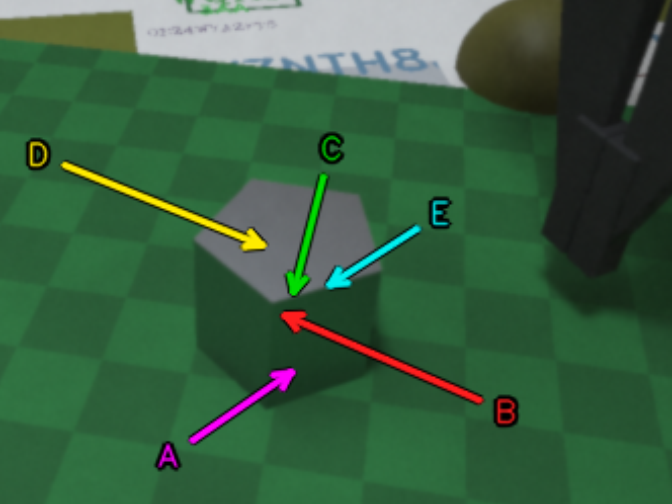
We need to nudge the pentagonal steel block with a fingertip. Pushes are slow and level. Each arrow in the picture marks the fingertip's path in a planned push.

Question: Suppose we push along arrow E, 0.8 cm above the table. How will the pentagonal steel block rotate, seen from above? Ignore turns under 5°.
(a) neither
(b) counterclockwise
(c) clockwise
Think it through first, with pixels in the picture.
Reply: The push goes from (417, 228) to (329, 284).
In the picture, it goes mostly left.
The center of mass is at (287, 290). Projected to the push's height, it's at (285, 315).
The push's line passes through the center of mass.
Pushing left, through the center of mass, slides it with almost no turn.
Answer: a
